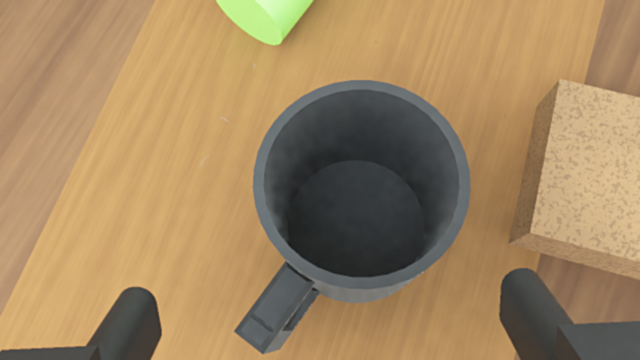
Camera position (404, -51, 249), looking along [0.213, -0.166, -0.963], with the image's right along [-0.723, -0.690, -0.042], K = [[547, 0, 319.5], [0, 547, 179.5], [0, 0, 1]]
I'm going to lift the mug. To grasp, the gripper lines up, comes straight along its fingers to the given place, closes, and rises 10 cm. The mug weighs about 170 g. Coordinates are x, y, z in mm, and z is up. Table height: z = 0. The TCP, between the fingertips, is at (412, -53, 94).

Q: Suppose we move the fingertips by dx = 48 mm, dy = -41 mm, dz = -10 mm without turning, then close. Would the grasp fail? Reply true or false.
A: true

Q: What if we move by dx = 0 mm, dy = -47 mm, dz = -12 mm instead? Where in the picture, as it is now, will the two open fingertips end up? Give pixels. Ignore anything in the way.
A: (281, 205) and (584, 189)
